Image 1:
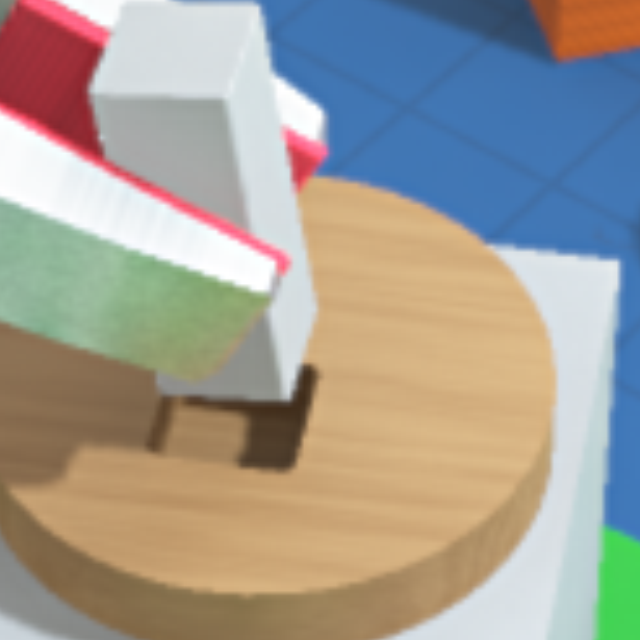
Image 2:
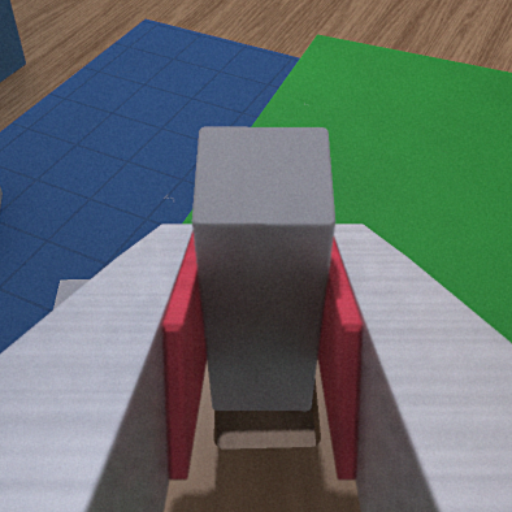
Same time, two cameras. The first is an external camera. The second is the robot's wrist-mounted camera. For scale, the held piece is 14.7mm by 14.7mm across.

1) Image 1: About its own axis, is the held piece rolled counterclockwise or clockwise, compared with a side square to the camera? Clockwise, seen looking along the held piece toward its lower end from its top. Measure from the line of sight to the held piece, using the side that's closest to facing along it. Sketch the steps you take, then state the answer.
Across its lower end, its midline runs from (173, 347) to (303, 354)
Square to the camera, that would run from (172, 364) to (304, 337)
So it's rolled about 22° clockwise
Final answer: Clockwise

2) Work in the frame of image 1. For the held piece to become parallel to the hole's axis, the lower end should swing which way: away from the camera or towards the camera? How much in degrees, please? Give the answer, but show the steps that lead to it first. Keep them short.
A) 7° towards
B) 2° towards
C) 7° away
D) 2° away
If it were straight, the held piece would be seen about 44° from end-on
It's seen about 46° from end-on
Its top leans 46 - 44 = 2° away from the camera, so its lower end points towards the camera
Final answer: D

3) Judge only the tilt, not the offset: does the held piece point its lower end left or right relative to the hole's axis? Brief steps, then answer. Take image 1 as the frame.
Lower end at (238, 350)
30 mm back along its center line: (195, 144)
If it were straight, that would be at (232, 146)
The difference has a component of 36.8 px left
At about 9.72 px/mm, that's 36.8 / 9.72 = 3.8 mm
Its top leans asin(3.8 / 30) = 7° that way, so its lower end points right
Final answer: Right

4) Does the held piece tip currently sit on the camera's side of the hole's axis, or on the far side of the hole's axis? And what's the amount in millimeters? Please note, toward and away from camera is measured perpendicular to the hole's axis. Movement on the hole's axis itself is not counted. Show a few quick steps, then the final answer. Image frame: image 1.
Image 1: lower end at (238, 350), hole at (233, 409)
Image 2: lower end at (261, 366), hole at (266, 401)
Let g be the gap along the axis, d the offset away from image 1's camera, and s the offset to the right in image 1
s ≈ 0.7 mm
In image 1 it looks 6.3 mm out along the axis: 0.69 g + 0.73 d = 6.3
In image 2 it looks -0.7 mm across the axis (right is positive): -0.97 d - 0.26 s = -0.7
Solving: g = 8.6 mm, d = 0.5 mm
Final answer: Far side, 0.5 mm
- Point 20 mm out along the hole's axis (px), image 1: (229, 279)
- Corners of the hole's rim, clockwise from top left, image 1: (175, 346), (322, 365), (293, 474), (143, 454)
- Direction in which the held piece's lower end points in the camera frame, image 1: [0.15, 0.71, 0.69]
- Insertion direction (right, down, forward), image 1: [0.02, 0.70, 0.71]
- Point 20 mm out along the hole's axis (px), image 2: (266, 322)
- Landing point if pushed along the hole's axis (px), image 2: (261, 398)
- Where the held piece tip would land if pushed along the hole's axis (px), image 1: (240, 405)
